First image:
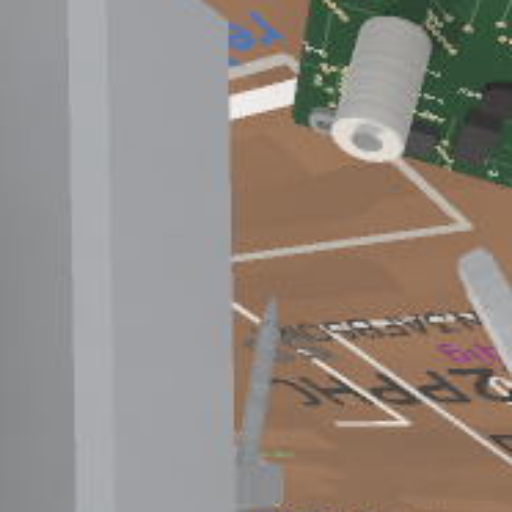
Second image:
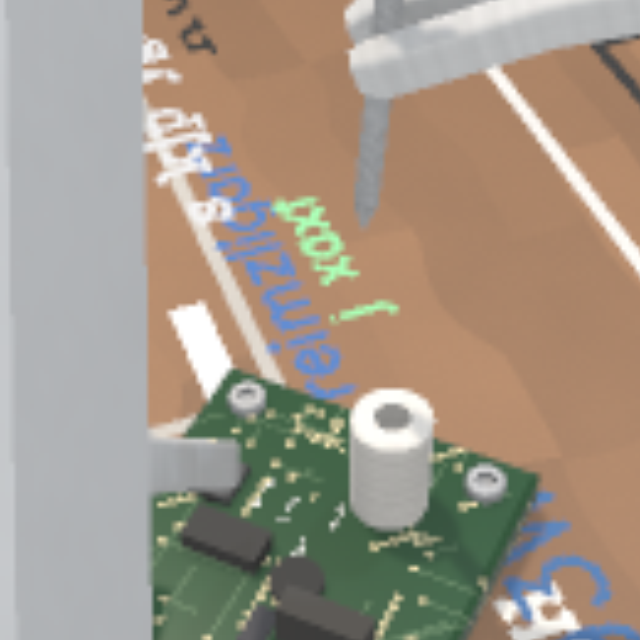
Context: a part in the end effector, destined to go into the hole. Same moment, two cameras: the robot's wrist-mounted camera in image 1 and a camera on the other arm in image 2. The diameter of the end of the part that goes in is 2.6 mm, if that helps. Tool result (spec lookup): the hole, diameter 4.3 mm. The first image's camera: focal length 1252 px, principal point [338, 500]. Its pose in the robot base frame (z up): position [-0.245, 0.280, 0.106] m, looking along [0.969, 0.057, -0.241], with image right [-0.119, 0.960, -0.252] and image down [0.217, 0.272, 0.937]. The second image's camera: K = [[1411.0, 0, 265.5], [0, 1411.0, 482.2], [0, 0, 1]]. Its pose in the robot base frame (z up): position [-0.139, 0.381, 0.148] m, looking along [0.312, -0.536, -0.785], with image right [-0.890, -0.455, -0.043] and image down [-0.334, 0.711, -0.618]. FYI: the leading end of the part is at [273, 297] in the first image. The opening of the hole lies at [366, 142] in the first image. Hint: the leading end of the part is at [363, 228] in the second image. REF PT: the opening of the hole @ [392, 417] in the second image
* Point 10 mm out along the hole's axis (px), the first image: [347, 210]
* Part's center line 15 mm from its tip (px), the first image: [256, 401]
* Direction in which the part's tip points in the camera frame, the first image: [0.13, -0.93, 0.35]
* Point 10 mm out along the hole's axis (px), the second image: [395, 358]
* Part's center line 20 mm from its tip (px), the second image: [378, 93]
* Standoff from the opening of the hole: 21.5 mm
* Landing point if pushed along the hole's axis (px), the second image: [361, 364]
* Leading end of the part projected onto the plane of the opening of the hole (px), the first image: [315, 154]
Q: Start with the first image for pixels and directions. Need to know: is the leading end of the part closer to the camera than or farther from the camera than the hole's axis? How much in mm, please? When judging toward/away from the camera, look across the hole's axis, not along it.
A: 6.9 mm farther
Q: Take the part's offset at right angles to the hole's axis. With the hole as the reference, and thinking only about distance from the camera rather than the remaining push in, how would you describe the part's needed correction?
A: Closer to the camera
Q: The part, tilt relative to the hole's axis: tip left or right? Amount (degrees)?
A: 6.3° left
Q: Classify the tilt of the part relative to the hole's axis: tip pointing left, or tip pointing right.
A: Left
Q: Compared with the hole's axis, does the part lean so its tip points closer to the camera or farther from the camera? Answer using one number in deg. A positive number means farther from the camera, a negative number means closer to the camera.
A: 7.0
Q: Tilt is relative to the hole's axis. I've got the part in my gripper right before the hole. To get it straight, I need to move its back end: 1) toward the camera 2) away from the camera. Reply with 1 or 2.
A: 2
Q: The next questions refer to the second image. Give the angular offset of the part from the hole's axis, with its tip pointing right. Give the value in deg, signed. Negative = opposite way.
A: -3.8
